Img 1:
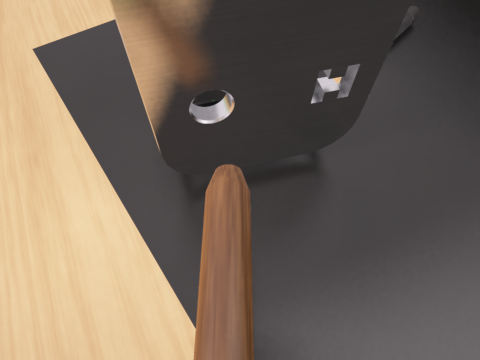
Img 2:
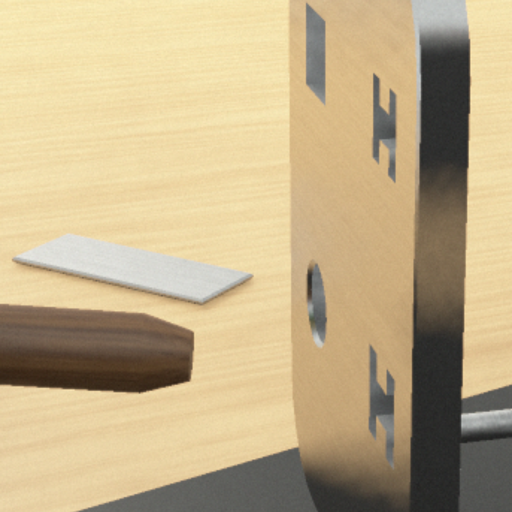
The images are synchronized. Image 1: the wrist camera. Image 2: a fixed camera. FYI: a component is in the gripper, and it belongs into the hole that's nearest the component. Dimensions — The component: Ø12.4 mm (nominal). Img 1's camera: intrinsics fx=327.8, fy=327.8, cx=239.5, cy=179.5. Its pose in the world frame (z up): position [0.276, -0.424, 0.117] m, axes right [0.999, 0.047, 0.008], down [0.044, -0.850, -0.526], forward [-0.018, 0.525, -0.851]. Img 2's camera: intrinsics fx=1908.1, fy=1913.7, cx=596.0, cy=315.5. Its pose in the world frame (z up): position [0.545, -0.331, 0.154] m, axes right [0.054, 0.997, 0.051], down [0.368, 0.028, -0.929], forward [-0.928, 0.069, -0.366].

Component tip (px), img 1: [228, 172]
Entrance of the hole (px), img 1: [212, 107]
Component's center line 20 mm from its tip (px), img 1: [226, 236]
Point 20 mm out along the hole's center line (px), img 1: [227, 160]
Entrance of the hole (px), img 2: [316, 303]
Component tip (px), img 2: [191, 356]
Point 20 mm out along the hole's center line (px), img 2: [187, 314]
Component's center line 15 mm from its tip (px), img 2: [91, 350]
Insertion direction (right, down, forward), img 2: [0.93, -0.09, 0.35]
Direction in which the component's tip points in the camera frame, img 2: [0.99, 0.06, 0.13]
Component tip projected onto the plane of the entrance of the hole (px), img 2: [316, 344]
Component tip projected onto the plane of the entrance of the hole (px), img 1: [213, 122]
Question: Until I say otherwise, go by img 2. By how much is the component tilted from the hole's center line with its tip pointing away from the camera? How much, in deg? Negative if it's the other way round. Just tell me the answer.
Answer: -12.6
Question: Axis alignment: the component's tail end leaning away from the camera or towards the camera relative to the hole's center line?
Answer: Away
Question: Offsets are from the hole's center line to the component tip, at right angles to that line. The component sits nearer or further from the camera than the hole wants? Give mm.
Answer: Further, 2.5 mm.
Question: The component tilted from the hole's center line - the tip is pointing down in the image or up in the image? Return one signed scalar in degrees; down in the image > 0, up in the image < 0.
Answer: 8.8
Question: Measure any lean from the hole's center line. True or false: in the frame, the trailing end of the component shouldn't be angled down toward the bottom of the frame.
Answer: False
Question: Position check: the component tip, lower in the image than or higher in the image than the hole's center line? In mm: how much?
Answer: 6.4 mm lower
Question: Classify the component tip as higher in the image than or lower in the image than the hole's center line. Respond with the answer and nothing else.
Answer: Lower
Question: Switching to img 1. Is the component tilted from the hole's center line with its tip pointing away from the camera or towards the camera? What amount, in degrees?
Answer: 5.6° away
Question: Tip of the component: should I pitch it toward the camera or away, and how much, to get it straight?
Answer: Toward, 5.6°
